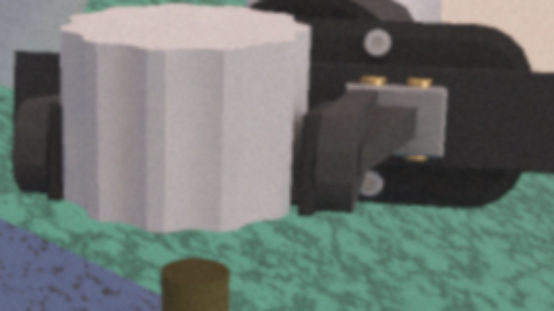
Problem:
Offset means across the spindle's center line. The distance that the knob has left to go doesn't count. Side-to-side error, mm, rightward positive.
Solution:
-1.3 mm

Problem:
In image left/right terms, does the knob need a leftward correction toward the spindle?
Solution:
No
